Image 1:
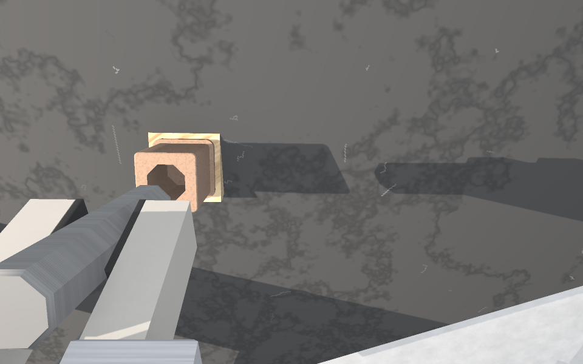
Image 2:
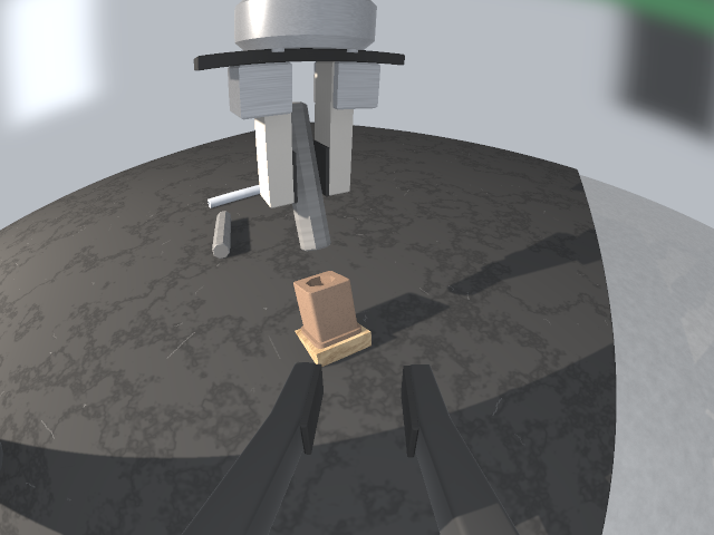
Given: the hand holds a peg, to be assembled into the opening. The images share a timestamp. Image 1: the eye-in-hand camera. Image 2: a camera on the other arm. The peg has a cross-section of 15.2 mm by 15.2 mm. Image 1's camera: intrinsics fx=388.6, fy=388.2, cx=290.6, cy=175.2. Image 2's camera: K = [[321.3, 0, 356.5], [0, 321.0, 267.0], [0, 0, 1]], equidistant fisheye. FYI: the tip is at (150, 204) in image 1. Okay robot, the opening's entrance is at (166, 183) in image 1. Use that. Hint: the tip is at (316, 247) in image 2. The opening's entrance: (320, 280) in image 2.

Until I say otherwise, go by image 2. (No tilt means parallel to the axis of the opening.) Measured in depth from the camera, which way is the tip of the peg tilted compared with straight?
Toward the camera
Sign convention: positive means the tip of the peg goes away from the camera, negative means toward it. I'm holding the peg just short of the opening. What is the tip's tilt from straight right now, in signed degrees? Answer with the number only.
-2
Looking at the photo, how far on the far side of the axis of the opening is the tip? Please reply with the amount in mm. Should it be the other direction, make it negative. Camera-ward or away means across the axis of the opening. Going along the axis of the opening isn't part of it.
-3.4
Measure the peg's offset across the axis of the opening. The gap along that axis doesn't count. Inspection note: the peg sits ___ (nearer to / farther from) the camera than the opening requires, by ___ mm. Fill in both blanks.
Nearer to, 3.4 mm
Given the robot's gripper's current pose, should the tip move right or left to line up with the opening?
Left
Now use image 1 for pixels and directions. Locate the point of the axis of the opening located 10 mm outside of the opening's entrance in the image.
(158, 188)
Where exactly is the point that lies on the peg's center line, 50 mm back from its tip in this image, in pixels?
(84, 254)
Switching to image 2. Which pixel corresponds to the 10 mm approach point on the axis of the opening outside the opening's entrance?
(317, 264)
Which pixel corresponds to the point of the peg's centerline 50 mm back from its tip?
(299, 154)
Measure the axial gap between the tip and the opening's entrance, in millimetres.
20.1 mm
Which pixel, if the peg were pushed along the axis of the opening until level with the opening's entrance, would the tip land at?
(323, 282)
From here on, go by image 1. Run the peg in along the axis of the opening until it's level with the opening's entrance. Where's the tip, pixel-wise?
(166, 191)
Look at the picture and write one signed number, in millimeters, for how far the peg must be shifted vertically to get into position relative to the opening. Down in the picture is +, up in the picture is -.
-3.6 mm
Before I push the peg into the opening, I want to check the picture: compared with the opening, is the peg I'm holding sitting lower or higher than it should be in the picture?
lower
